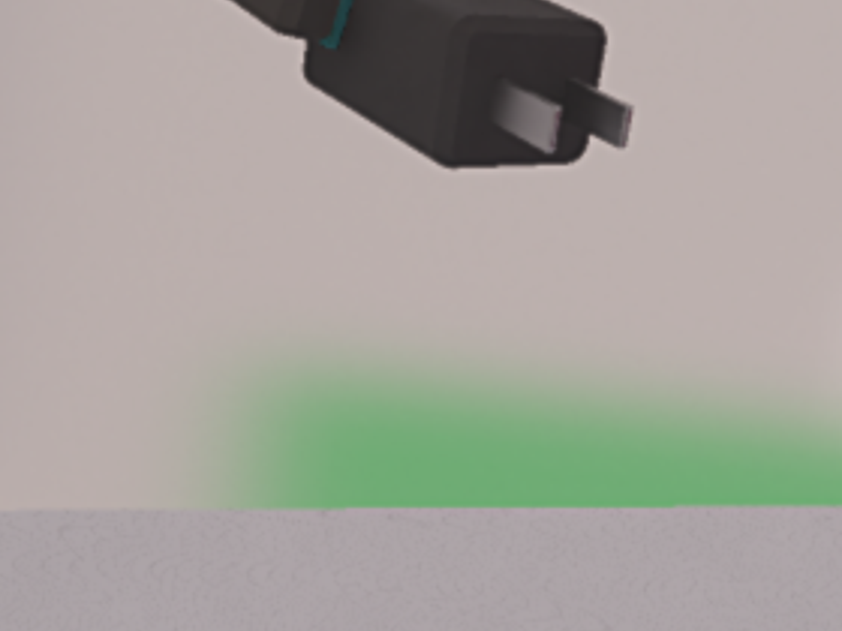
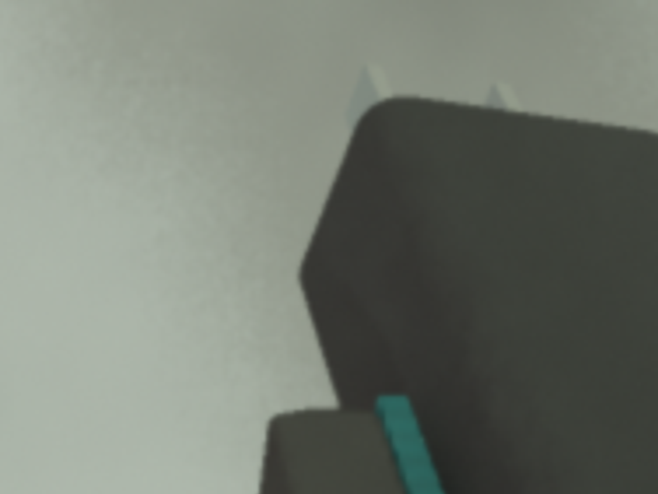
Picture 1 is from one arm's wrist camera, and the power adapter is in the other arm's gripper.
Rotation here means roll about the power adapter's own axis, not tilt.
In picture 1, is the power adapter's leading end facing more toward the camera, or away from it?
Toward
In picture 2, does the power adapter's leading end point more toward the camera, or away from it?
Away
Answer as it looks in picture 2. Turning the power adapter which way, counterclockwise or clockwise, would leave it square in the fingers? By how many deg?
Counterclockwise, 10 degrees
